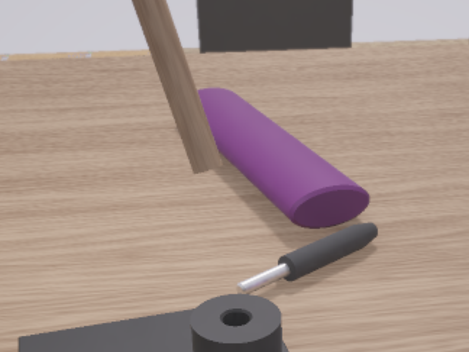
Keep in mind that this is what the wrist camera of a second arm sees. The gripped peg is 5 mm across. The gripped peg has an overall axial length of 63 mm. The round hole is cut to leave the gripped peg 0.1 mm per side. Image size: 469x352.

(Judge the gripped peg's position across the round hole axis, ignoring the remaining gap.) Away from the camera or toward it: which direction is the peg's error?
Toward the camera.
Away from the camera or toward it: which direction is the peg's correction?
Away from the camera.
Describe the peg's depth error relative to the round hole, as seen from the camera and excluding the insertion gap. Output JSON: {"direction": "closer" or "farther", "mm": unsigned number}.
{"direction": "closer", "mm": 0.8}
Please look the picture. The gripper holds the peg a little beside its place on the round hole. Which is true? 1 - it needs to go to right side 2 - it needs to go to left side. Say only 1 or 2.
1
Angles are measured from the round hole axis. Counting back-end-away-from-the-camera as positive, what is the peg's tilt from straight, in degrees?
16 degrees
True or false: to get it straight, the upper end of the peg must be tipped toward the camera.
True
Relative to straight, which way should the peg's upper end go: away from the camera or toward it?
Its upper end should go toward the camera.
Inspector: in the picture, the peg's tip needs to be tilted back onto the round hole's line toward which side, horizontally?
Left
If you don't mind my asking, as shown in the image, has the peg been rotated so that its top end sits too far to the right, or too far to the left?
Its top end sits 16° too far to the left.
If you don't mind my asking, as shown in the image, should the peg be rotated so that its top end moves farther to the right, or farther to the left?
Its top end should move 16° farther to the right.
